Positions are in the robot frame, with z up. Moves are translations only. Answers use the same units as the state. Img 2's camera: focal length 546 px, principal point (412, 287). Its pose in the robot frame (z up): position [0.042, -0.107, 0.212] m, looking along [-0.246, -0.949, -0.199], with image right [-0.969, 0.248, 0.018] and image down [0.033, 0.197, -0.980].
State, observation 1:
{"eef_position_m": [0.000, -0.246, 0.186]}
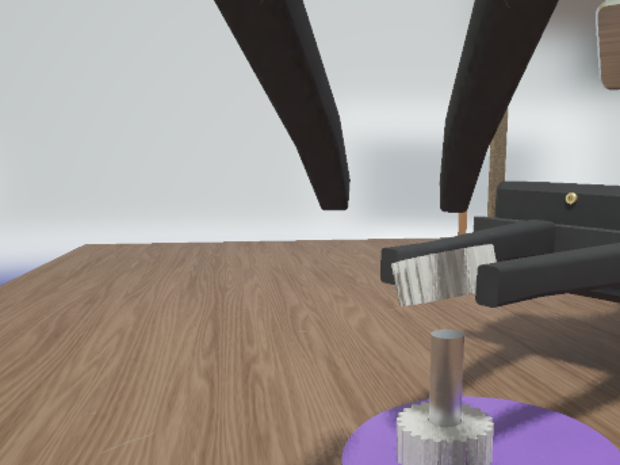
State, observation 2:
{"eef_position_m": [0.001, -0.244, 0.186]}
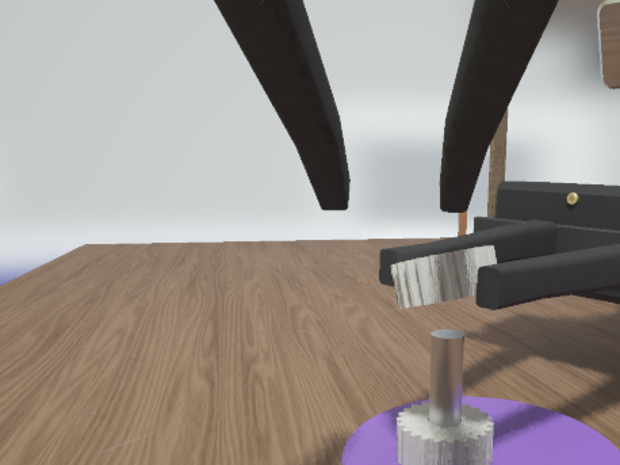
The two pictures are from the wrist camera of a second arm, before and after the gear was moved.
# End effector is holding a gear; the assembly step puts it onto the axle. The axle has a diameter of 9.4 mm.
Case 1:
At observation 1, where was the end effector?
[0.000, -0.246, 0.186]

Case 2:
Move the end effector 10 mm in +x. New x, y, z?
[0.011, -0.244, 0.186]
